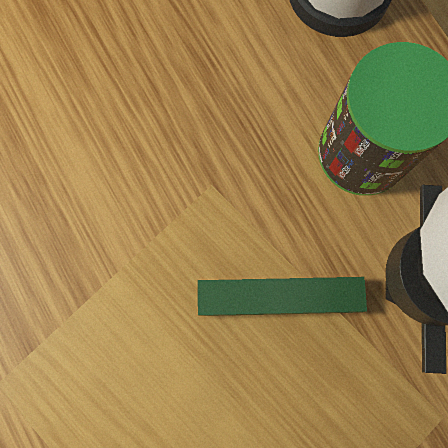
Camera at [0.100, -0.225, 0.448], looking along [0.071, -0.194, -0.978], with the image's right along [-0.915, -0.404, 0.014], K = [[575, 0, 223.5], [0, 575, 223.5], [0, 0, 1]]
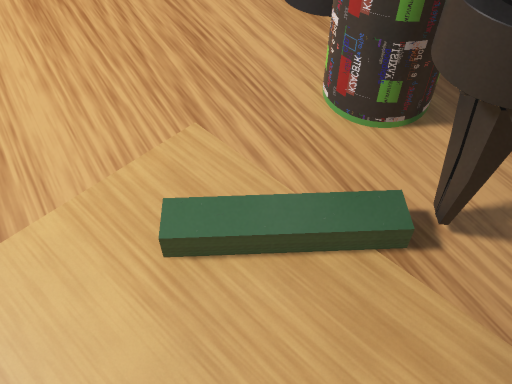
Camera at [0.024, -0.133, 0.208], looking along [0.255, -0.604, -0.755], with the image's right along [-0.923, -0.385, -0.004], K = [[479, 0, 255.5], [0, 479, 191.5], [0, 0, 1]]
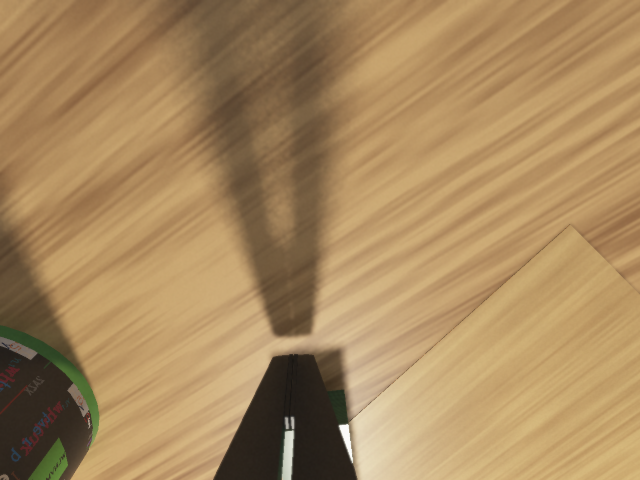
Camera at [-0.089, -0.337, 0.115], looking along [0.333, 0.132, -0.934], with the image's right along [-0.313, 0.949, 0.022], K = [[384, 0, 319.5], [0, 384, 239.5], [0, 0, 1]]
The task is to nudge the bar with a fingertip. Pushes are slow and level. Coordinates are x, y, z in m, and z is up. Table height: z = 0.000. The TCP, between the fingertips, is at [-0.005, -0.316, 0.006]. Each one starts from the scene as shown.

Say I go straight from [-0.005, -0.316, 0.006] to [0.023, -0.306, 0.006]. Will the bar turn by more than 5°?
No

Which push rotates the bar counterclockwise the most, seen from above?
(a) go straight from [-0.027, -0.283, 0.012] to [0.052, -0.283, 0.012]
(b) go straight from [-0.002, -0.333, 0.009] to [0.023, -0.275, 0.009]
(a)

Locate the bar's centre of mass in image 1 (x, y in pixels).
[280, 296]

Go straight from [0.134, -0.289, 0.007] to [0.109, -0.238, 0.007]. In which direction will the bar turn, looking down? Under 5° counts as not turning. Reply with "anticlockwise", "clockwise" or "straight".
anticlockwise

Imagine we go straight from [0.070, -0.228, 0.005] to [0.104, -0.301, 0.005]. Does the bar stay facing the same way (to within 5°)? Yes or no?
No

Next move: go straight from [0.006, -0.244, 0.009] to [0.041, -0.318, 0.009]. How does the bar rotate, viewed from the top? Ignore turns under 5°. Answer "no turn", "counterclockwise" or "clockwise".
counterclockwise

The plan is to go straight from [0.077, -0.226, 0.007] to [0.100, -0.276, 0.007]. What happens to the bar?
It slides, and turns clockwise by about 25° (seen from above).

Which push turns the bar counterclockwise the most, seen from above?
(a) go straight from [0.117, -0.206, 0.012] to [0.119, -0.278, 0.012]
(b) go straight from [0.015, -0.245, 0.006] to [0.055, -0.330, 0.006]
(b)

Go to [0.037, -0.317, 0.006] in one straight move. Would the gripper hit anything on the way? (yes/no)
yes
